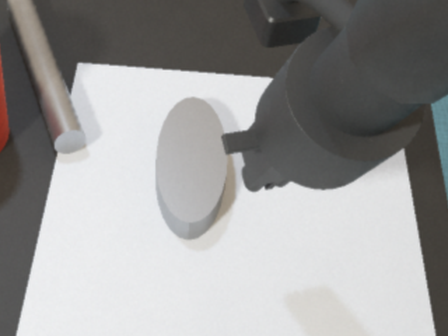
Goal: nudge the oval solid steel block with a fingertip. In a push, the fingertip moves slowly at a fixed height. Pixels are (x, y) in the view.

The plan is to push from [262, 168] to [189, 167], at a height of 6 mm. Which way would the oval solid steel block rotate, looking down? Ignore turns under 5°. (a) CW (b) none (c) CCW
b
